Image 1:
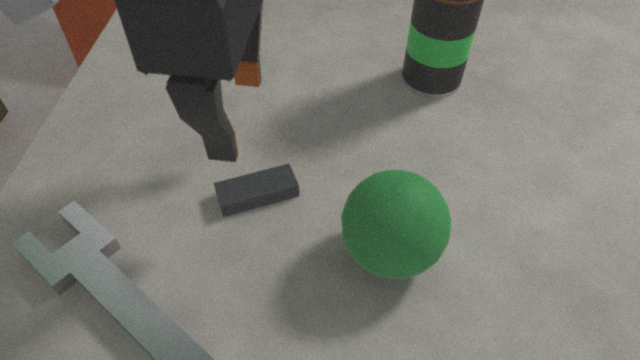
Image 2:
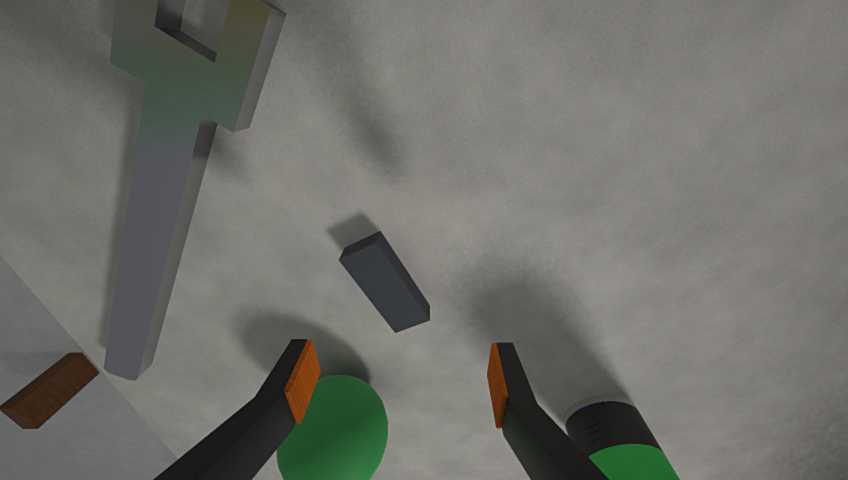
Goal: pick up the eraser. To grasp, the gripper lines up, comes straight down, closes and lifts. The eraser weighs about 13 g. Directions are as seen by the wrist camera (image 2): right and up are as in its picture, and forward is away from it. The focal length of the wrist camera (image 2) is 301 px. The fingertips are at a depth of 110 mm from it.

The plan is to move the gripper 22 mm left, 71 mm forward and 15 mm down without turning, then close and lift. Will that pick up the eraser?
No.

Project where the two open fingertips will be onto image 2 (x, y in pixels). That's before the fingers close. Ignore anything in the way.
(323, 334) and (427, 336)

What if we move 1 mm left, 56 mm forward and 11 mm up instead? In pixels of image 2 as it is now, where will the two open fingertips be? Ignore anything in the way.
(351, 297) and (464, 298)

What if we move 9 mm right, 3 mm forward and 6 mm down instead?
(343, 368) and (510, 372)
